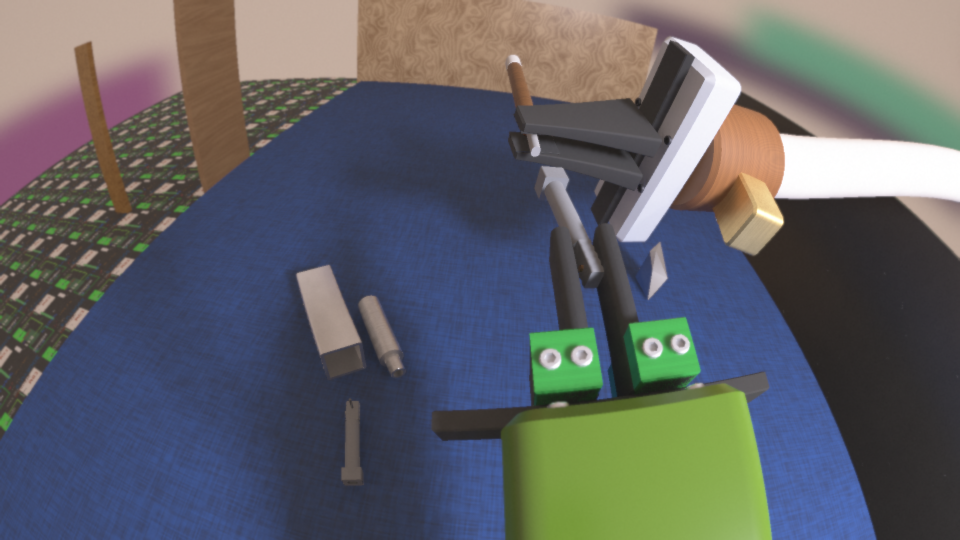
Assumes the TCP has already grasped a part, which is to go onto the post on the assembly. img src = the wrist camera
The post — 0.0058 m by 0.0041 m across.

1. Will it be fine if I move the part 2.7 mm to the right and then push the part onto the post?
No. That move goes the wrong way. Tilt the part's tail end 7° to the left and 4° away from the viewer, pivoting on its leading end. Shift the part 2.7 mm to the left. Then push it straight on.
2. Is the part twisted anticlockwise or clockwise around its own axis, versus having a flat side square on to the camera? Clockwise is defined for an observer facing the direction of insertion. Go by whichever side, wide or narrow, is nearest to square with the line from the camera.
Clockwise
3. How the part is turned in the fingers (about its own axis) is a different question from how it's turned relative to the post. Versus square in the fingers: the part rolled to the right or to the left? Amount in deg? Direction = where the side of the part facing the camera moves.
Right, 15°
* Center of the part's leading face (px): (548, 178)
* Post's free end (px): (535, 151)
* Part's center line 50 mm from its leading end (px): (587, 264)
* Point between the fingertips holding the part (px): (579, 244)
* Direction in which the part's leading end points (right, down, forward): [-0.15, -0.74, 0.66]
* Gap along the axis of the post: 19.9 mm
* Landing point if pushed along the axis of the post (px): (541, 149)
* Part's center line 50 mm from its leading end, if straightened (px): (571, 275)
